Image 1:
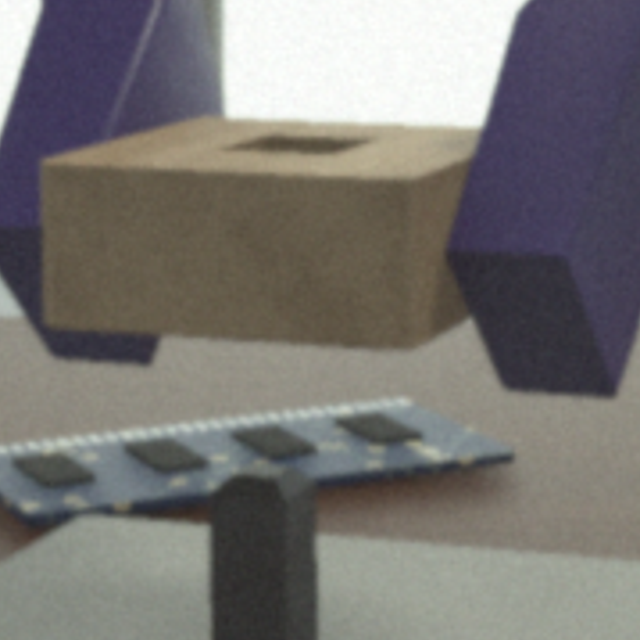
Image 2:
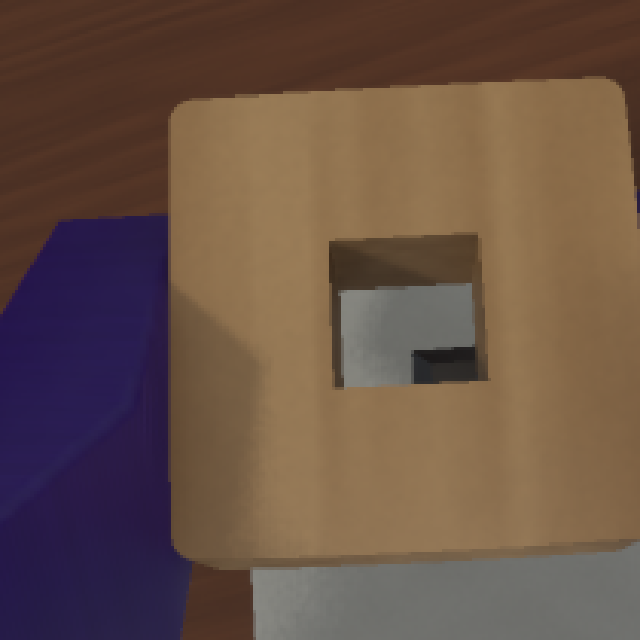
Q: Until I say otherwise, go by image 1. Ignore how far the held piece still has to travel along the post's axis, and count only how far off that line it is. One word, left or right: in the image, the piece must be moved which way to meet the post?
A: left
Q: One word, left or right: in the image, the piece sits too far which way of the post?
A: right
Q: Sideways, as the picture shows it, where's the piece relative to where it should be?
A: Too far right
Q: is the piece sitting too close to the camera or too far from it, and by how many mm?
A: too close to the camera, 1 mm
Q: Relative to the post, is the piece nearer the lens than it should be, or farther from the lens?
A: Nearer
